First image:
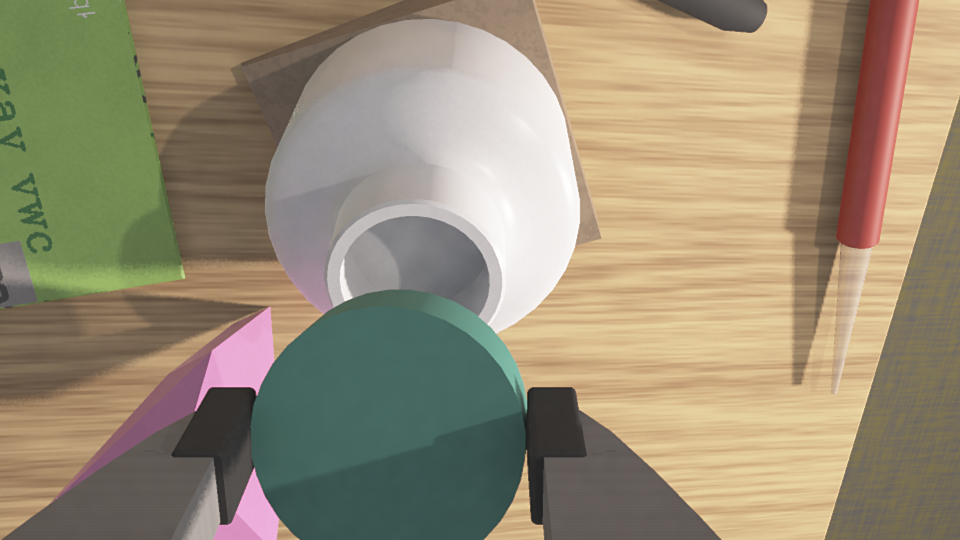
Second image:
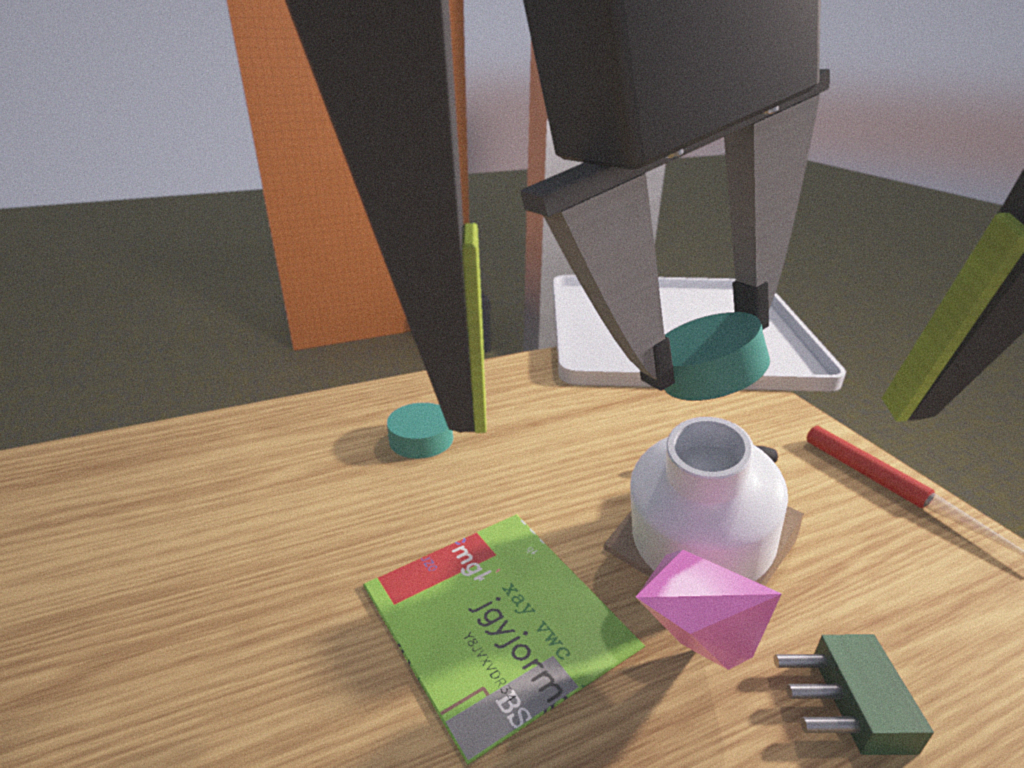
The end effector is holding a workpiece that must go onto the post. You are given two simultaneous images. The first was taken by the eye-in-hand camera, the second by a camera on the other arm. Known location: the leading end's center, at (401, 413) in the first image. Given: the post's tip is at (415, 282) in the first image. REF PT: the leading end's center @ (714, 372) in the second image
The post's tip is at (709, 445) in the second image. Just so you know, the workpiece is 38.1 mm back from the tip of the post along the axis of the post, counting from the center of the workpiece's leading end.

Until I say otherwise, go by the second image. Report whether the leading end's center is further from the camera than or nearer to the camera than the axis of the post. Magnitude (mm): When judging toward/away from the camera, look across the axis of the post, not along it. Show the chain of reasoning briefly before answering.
The second image: leading end at (714, 372), post at (709, 445)
The first image: leading end at (401, 413), post at (415, 282)
Let g be the gap along the axis, d the offset away from the second image's camera, and s the offset to the right in the second image
s ≈ 0.1 mm
In the second image it looks 25.8 mm out along the axis: 0.67 g + 0.74 d = 25.8
In the first image it looks 19.3 mm out along the axis: 0.51 g - 0.66 d + 0.55 s = 19.3
Solving: g = 38.2 mm, d = 0.3 mm
=> 0.3 mm further
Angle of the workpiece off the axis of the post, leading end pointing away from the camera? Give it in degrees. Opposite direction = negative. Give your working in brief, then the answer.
If it were straight, the workpiece would be seen about 49° from end-on
It's seen about 62° from end-on
Its back end leans 62 - 49 = 13° further from the camera, so its leading end points nearer to the camera
=> -13
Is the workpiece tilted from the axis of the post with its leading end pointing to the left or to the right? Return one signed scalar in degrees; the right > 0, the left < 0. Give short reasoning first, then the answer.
Leading end at (714, 372)
10 mm back along its center line: (707, 347)
If it were straight, that would be at (716, 350)
The difference has a component of 9.5 px to the left
At about 3.05 px/mm, that's 9.5 / 3.05 = 3.1 mm
Its back end leans asin(3.1 / 10) = 18° that way, so its leading end points to the right
=> 18
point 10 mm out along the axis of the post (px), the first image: (411, 312)
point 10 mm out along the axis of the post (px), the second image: (710, 427)
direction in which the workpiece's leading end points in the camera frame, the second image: [0.39, 0.84, 0.38]
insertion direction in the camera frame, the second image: [0.16, 0.73, 0.66]
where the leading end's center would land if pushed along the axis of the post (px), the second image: (709, 444)
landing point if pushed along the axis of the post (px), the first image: (416, 282)
